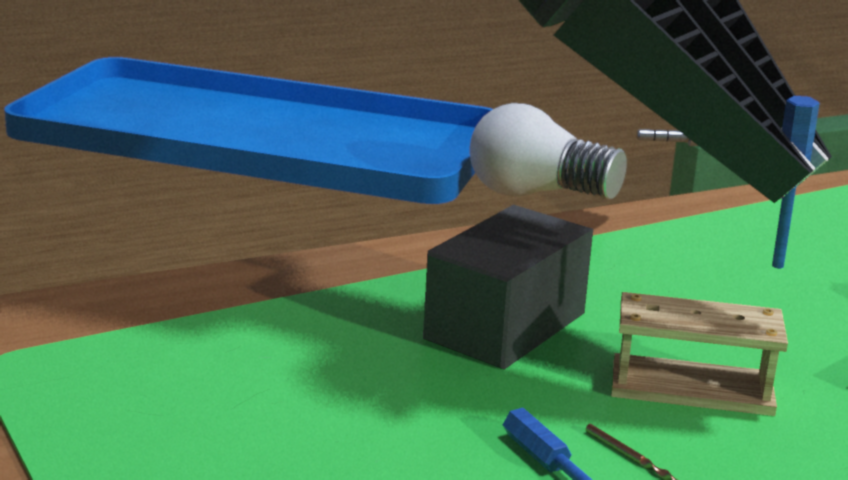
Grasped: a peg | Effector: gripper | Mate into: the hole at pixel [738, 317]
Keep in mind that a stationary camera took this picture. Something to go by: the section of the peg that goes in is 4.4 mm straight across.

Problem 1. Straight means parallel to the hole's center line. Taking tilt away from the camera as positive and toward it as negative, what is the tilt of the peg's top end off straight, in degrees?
-2°

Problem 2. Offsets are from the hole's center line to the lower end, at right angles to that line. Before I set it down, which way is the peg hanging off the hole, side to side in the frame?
Right

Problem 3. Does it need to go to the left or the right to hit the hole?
left
